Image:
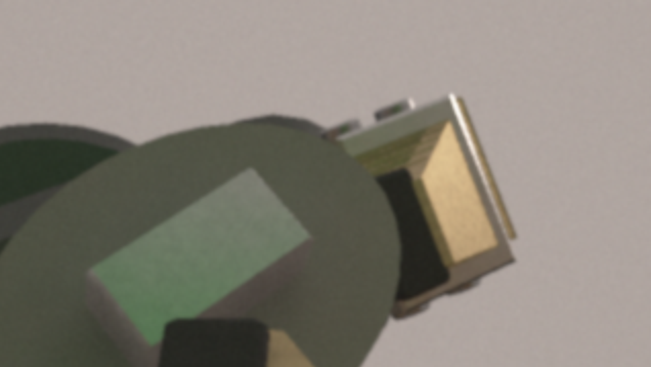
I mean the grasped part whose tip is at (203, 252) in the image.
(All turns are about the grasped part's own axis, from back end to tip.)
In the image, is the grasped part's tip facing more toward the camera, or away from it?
Toward

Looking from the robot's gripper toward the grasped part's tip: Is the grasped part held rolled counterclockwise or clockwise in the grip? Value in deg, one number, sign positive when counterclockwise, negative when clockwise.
-11.5

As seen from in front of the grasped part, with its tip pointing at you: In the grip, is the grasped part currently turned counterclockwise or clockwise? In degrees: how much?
11.5° counterclockwise

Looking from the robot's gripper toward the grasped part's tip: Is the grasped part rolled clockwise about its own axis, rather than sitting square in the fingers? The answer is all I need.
Yes
